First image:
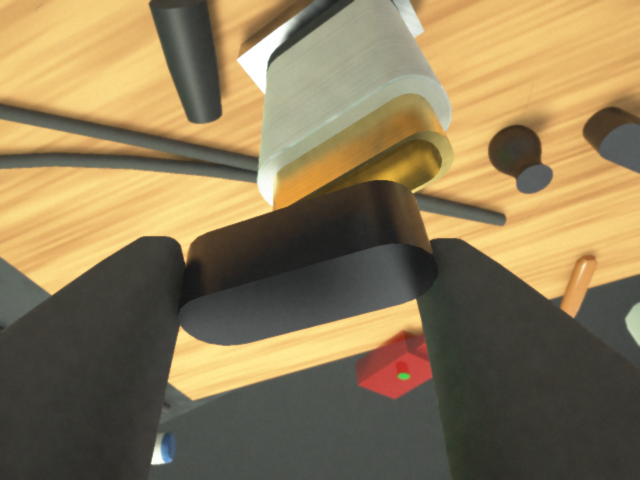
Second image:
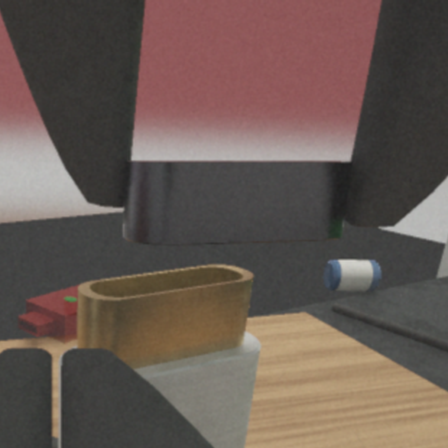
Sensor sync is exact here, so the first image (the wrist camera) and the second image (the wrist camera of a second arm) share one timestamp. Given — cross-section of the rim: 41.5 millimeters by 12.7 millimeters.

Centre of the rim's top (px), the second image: (169, 280)
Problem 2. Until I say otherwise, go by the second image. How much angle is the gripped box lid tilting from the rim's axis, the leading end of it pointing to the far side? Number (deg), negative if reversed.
-5
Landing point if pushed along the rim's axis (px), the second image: (227, 280)
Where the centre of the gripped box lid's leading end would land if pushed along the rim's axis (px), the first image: (298, 206)
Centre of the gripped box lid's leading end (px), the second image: (232, 237)
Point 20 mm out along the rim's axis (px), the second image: (177, 184)
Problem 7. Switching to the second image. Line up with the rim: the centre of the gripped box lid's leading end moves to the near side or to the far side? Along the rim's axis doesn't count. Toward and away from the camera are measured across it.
Near side
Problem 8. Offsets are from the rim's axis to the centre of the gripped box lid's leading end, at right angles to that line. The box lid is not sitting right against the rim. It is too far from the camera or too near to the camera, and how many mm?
Too far from the camera, by 3.3 mm.
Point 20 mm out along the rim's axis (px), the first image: (371, 264)
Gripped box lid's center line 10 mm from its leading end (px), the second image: (237, 187)
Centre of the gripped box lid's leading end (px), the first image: (299, 236)
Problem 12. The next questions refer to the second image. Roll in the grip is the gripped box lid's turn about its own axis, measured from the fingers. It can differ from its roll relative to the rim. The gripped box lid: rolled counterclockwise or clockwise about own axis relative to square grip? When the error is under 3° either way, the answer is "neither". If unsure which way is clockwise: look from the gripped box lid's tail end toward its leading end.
Counterclockwise
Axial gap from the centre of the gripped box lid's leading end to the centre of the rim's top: 9.5 mm
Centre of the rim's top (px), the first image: (357, 195)
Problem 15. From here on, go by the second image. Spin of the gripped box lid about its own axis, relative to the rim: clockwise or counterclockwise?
Clockwise
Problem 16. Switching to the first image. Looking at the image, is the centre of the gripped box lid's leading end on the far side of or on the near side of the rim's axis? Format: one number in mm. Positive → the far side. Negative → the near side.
+1.1
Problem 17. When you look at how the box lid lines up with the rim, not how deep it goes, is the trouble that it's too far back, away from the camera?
Yes
